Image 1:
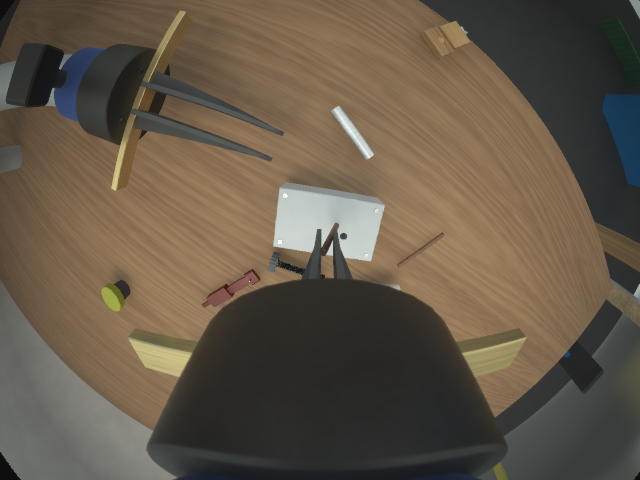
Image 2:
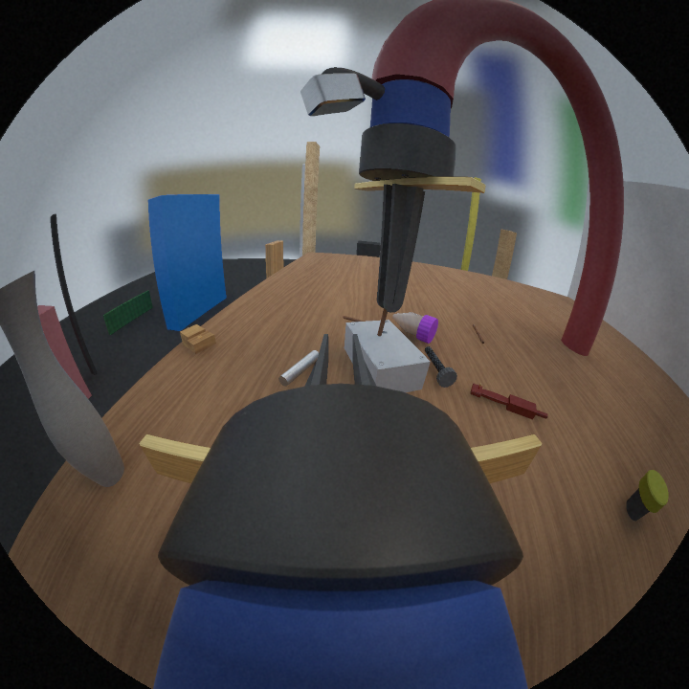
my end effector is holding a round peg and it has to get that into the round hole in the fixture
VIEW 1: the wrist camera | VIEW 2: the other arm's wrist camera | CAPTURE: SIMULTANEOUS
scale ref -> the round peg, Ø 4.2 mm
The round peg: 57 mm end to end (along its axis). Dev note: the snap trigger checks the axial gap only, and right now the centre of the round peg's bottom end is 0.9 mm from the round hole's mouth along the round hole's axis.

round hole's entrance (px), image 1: [343, 236]
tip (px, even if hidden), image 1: [336, 225]
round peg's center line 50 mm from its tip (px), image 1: [325, 248]
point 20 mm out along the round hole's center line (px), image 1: [345, 246]
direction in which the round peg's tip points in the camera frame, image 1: [0.17, -0.32, 0.93]
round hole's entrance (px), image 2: [384, 332]
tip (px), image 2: [379, 335]
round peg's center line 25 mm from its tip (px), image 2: [384, 313]
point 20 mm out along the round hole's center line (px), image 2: [387, 313]
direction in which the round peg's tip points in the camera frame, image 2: [-0.11, 0.77, 0.63]
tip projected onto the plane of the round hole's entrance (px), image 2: [379, 336]
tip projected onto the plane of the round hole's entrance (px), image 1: [336, 224]
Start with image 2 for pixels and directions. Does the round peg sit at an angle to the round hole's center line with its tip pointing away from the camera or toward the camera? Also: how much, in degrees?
away, 8.5 degrees
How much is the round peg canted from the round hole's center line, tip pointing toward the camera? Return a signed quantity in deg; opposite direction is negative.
-8.5
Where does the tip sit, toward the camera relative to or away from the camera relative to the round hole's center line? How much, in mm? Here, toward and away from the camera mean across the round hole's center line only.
toward, 10 mm
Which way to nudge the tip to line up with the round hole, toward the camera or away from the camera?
away
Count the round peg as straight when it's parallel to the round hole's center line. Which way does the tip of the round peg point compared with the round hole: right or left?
Left
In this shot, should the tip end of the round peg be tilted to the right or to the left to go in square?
It should be tilted to the right.
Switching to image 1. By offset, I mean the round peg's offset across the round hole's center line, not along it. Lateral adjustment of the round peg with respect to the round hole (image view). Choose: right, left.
Right
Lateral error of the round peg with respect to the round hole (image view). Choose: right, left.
Left
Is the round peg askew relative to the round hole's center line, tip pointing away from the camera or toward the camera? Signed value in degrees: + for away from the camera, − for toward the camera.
2.7
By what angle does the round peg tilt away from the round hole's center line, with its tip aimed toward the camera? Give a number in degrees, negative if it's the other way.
-2.7
